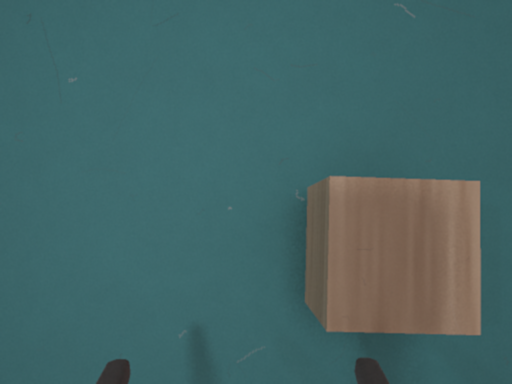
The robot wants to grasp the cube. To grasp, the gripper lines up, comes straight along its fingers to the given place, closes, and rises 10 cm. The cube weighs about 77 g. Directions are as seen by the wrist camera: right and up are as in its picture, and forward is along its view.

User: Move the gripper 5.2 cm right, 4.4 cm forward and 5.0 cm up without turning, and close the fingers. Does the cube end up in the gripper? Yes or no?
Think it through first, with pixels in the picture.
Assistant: Open fingertips: (306, 182) and (467, 183)
Their height above the table: 3.4 cm
Way in: clear.
The fingers overlap it by 1.9 cm from their tips.
Width at the pads: 5.0 cm
Once gripped, the pads press on it head-on.
Weight: about 77 g
Center of mass: (380, 249)
The pads can hold that.
Answer: Yes

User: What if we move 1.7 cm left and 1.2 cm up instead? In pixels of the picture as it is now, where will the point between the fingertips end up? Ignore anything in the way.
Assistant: (181, 323)
